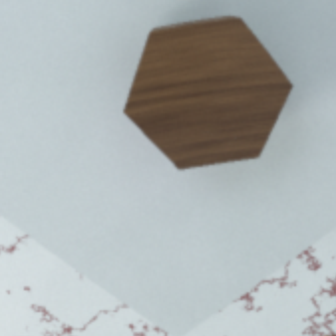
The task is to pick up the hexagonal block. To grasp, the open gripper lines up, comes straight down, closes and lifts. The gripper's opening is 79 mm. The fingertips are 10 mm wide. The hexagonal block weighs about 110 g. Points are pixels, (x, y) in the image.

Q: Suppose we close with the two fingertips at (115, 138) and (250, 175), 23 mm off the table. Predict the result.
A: A finger catches its edge, and pushes it aside.
